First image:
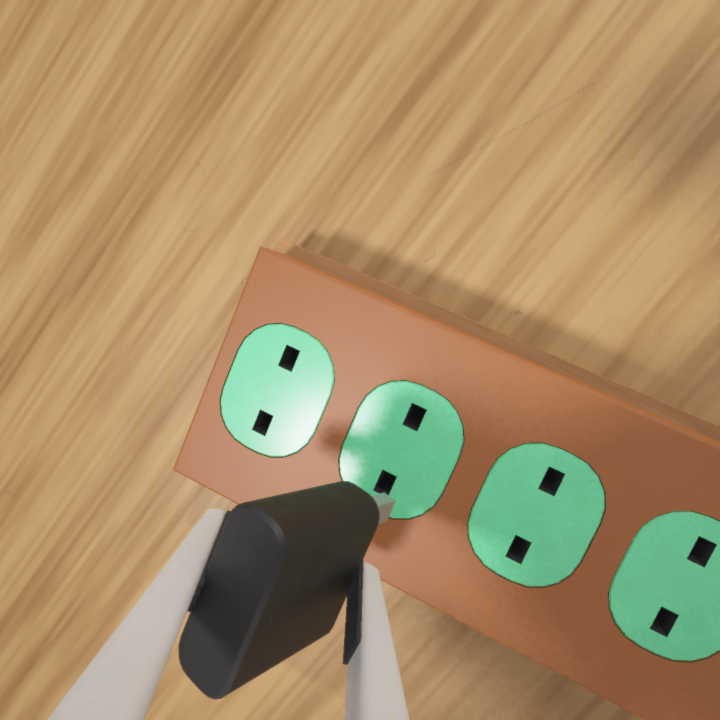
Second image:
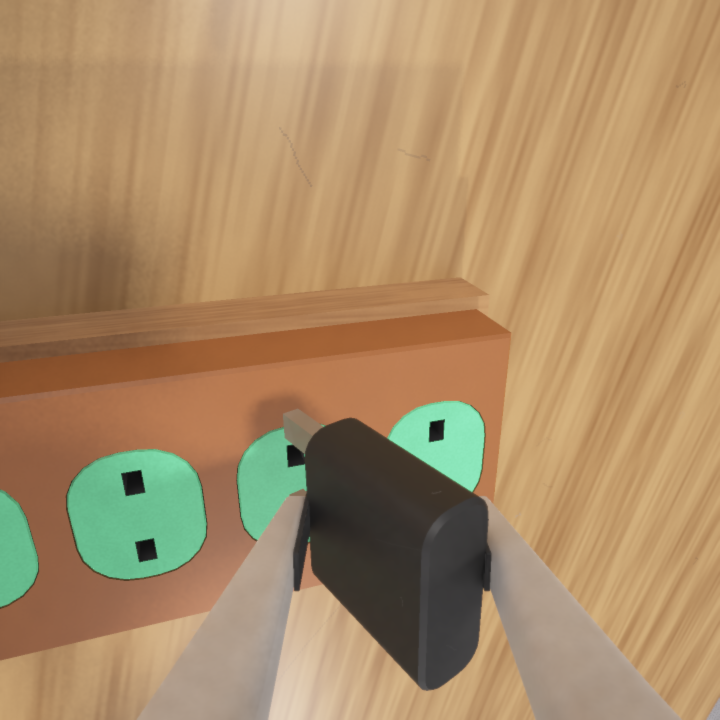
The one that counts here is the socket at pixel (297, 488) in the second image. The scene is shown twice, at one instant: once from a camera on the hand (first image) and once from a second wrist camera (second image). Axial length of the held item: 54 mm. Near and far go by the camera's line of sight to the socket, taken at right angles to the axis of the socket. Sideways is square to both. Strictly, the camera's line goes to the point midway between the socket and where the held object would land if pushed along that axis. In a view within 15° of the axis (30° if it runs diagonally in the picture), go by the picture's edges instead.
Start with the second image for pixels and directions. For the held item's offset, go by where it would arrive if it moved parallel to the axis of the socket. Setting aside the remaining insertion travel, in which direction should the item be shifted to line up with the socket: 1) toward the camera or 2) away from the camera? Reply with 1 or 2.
2

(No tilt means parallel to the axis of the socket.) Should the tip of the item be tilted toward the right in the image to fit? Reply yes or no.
yes

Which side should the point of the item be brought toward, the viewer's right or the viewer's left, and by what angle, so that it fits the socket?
The viewer's right, 20°

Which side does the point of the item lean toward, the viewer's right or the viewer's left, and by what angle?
The viewer's left, 20°
